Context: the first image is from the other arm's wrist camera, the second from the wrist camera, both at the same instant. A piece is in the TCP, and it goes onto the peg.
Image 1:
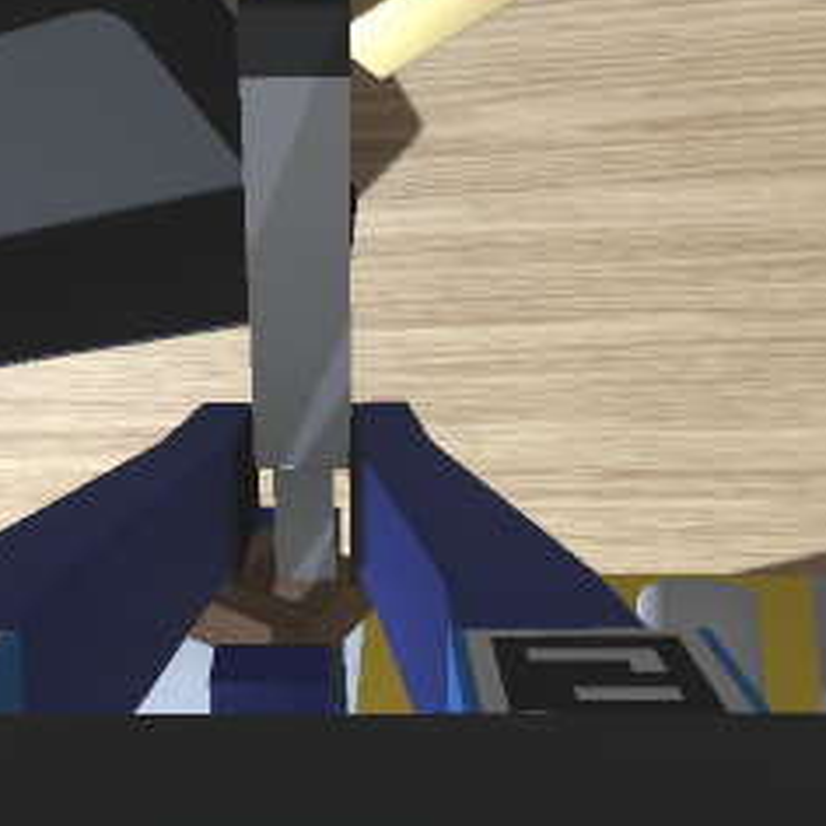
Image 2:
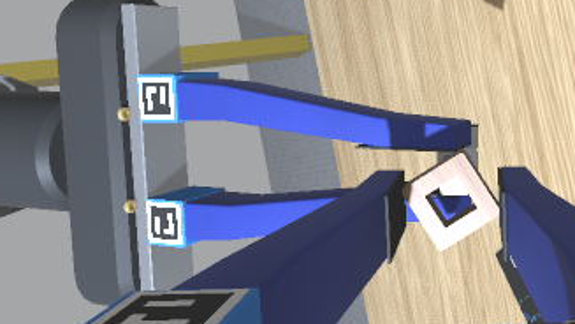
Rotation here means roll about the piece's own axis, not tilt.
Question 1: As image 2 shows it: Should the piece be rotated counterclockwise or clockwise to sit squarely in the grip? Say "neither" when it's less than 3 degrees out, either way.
clockwise
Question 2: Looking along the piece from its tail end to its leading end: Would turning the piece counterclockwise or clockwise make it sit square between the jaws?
clockwise
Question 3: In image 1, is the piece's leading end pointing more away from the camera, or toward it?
toward
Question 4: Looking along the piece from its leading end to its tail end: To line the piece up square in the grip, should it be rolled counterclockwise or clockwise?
counterclockwise
